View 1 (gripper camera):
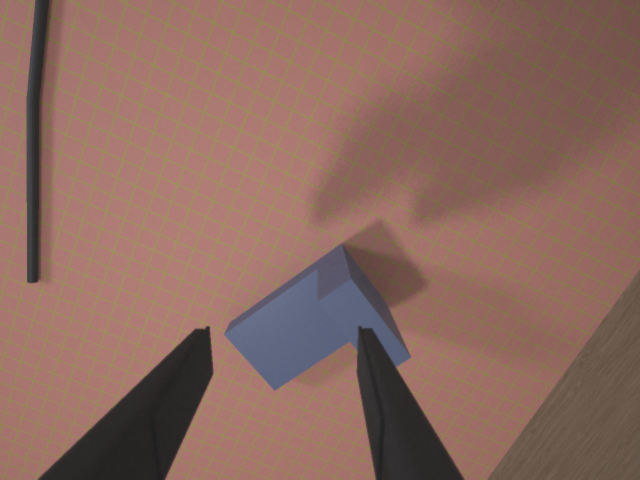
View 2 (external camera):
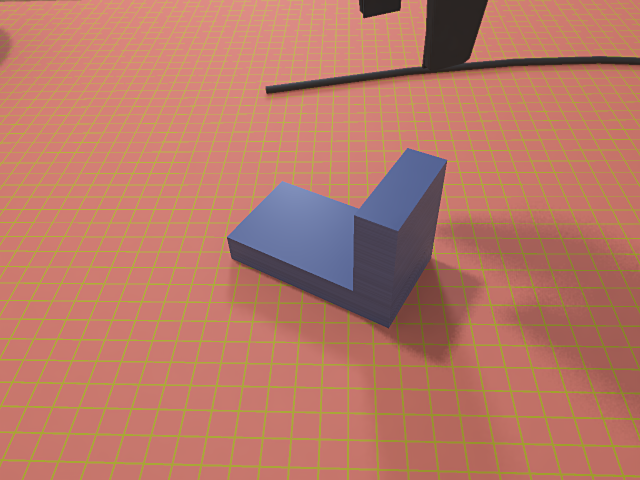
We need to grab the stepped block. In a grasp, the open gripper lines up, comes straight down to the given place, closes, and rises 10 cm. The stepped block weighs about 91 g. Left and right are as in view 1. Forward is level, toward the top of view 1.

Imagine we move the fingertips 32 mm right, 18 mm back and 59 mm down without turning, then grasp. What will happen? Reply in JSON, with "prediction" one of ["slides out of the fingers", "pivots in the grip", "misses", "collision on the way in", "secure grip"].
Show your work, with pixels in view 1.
Open fingertips: (313, 315) and (407, 315)
Their height above the table: 44 mm
Way in: clear.
The fingers overlap it by 15 mm from their tips.
Width at the pads: 34 mm
Once gripped, the pads press on it head-on.
Weight: about 91 g
Center of mass: (325, 315), 21 mm horizontally from the middle of where it's gripped
The pads can hold that.
Answer: {"prediction": "secure grip"}
